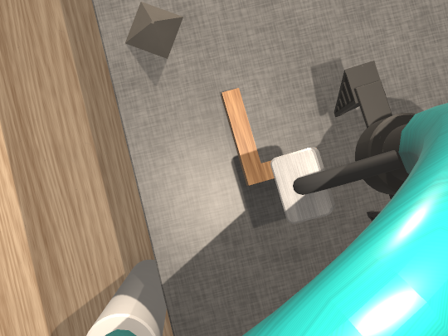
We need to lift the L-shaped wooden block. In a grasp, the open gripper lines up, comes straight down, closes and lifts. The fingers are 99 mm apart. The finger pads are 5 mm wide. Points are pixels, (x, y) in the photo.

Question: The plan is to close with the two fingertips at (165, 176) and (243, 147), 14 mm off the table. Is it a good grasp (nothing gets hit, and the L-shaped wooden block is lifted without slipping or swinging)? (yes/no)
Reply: no
